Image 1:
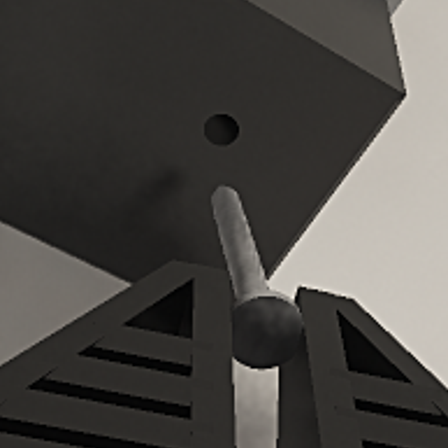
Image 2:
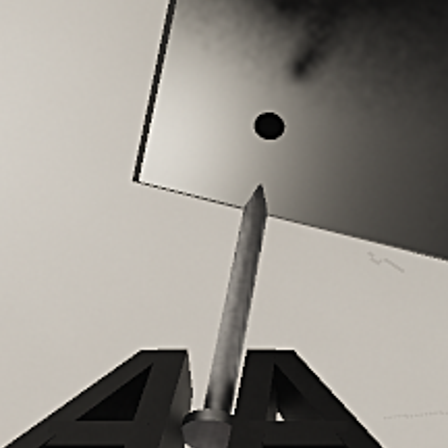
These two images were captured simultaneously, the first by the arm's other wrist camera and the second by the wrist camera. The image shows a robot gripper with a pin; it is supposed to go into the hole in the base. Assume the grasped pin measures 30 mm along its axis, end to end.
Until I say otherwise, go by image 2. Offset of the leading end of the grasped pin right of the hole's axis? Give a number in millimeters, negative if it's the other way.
0.1

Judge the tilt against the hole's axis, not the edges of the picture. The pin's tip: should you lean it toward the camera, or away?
away

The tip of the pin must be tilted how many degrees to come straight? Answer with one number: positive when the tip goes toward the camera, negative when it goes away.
-14°

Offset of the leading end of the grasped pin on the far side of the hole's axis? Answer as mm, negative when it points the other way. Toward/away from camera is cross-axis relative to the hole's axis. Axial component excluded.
0.8

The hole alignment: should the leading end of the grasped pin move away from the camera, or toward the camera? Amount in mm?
Toward, 0.8 mm
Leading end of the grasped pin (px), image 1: (220,186)
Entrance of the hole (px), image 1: (221,130)
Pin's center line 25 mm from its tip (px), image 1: (255,303)
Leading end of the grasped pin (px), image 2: (260,185)
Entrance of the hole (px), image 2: (269,126)
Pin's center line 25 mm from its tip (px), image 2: (221,389)
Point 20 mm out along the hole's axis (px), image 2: (253,223)
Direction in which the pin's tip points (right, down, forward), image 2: [0.07, -0.73, 0.68]
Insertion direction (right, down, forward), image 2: [0.00, -0.55, 0.84]
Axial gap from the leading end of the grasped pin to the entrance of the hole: 11.7 mm
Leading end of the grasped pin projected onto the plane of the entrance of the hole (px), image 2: (269,132)
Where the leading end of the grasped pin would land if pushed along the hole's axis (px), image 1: (223,123)
